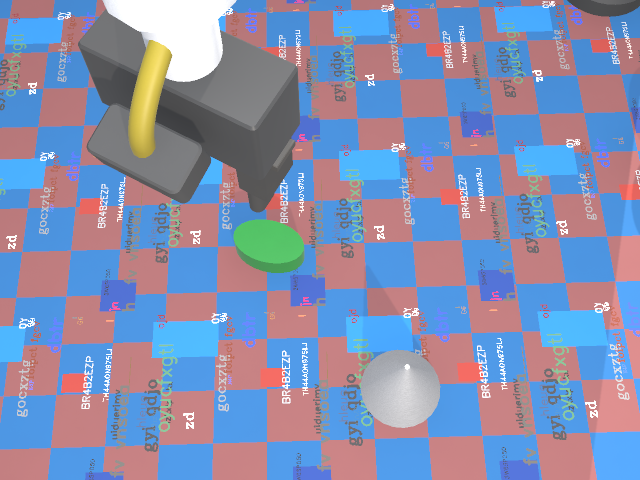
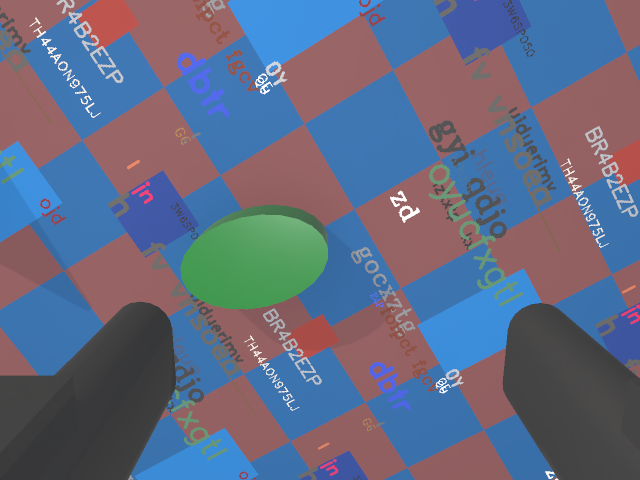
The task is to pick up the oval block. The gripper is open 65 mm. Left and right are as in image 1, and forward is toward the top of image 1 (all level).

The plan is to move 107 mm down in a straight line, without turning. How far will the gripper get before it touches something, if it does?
About 99 mm
